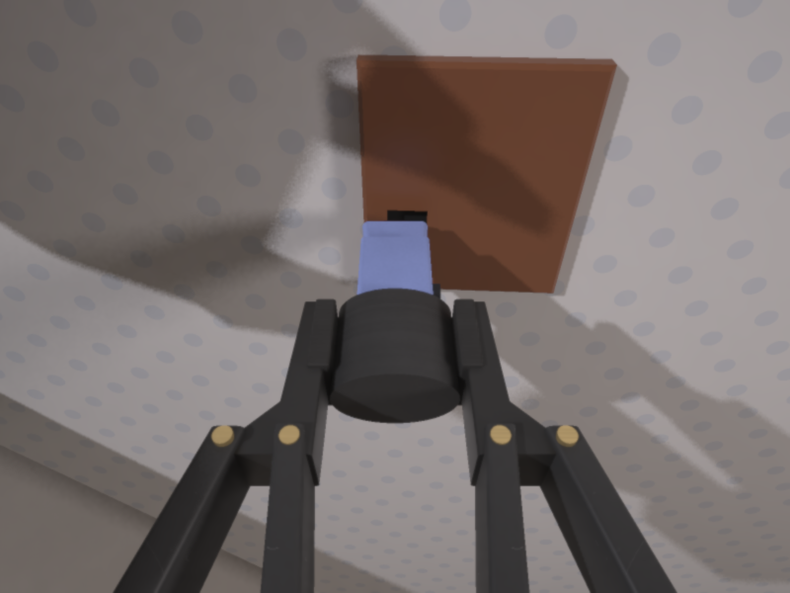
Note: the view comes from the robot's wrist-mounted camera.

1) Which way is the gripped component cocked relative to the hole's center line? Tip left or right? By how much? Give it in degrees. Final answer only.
Left, 3 degrees
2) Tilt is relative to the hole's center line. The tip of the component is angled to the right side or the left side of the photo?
It is angled to the left side.
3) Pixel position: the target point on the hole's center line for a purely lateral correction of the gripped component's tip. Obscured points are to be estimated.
(406, 226)
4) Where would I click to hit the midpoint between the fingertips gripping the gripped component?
(394, 320)
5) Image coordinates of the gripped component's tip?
(394, 224)
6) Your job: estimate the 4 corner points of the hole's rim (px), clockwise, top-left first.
(386, 209), (427, 211), (426, 230), (387, 229)
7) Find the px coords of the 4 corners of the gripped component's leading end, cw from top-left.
(385, 220), (404, 220), (404, 228), (385, 228)
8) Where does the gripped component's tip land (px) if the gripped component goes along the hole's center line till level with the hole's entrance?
(395, 218)
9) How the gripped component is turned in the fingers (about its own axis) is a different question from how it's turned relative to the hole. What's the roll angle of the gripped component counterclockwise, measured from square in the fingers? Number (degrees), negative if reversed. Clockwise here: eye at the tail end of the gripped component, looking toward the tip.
0
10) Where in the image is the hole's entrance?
(407, 220)
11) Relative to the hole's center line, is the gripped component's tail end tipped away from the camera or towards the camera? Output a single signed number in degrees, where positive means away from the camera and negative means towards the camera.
+4
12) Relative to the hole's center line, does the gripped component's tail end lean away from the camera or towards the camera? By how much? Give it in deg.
Away, 4 degrees
